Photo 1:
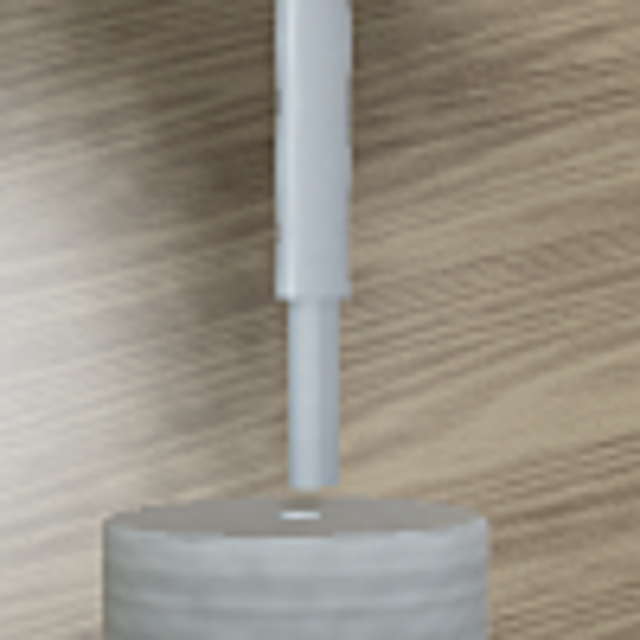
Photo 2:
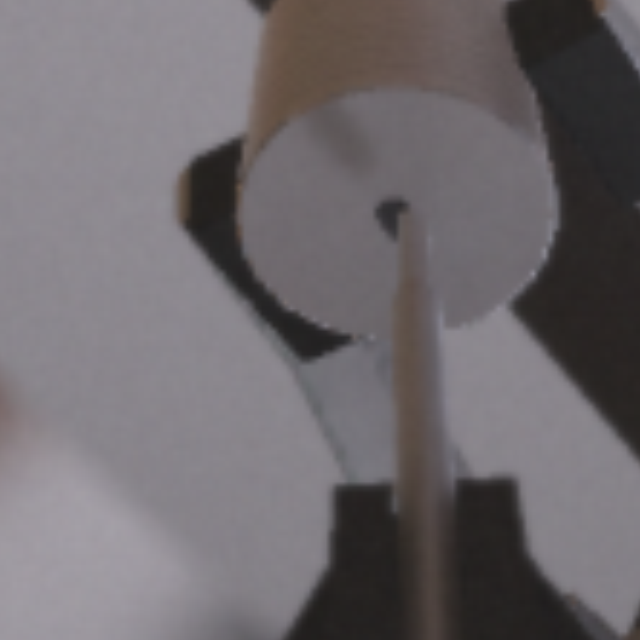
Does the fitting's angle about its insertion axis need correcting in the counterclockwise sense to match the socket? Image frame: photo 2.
Yes.
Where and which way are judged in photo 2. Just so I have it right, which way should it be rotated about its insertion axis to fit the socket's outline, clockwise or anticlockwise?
Anticlockwise
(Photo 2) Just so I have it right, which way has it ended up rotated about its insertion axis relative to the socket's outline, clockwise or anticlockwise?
Clockwise
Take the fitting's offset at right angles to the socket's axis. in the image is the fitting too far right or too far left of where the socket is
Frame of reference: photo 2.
too far right
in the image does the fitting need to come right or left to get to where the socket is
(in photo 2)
left
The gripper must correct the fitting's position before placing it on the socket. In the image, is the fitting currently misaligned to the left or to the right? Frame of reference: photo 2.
To the right
